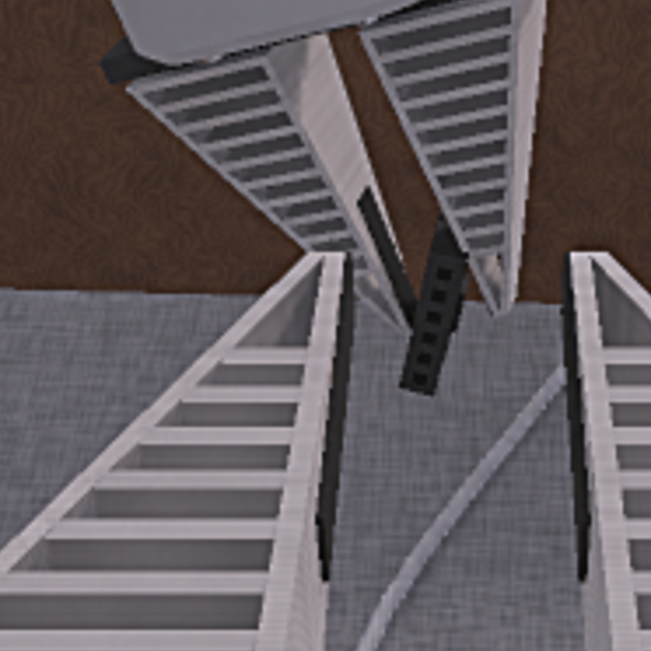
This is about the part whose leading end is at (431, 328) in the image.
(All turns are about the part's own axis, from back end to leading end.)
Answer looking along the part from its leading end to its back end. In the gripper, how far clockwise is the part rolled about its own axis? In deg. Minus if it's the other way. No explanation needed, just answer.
31
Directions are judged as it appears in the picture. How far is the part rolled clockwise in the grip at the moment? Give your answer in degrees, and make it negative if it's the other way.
31
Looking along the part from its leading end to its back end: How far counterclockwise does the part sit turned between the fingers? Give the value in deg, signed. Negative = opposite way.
-31
